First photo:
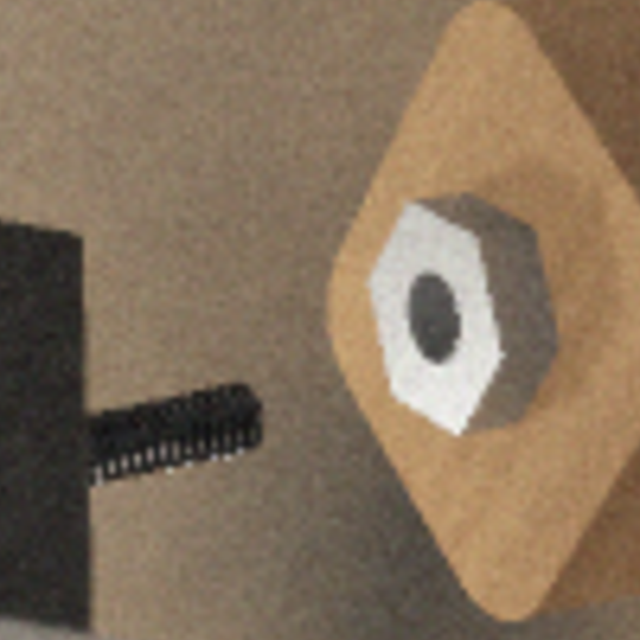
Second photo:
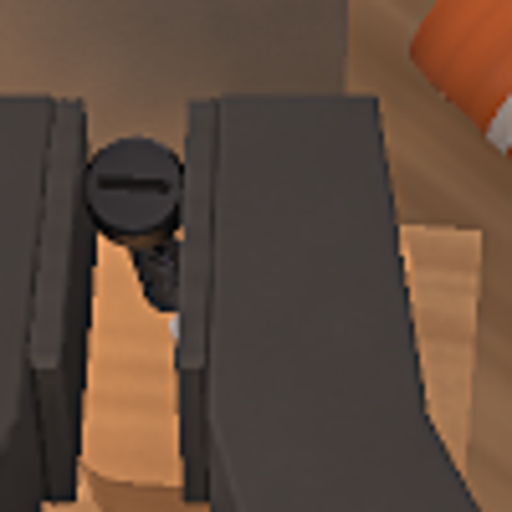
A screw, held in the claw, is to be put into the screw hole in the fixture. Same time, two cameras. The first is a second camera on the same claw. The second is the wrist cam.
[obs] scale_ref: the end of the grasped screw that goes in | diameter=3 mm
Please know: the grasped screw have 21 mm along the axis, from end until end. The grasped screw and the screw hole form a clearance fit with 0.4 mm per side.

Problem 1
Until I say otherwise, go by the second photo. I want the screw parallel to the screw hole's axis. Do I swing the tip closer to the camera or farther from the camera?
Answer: closer
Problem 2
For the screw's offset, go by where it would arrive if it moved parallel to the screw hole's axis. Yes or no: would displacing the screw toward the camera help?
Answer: Yes
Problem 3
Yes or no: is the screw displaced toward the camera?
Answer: No
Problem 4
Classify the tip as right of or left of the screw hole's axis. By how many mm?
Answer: 4 mm left
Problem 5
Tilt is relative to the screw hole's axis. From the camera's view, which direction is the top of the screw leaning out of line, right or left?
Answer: Left
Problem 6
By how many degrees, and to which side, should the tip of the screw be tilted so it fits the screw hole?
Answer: 2° to the left
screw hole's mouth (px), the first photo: (433, 318)
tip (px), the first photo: (247, 416)
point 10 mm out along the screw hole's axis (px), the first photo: (222, 351)
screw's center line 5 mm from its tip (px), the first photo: (141, 439)
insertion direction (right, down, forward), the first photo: [0.87, -0.16, 0.46]
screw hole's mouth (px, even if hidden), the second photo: (244, 329)
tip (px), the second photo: (167, 290)
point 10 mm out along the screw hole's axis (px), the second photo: (240, 283)
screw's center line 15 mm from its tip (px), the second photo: (145, 218)
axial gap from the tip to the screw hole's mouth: 7 mm
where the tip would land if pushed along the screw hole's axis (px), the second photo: (173, 324)
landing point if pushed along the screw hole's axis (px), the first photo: (395, 391)
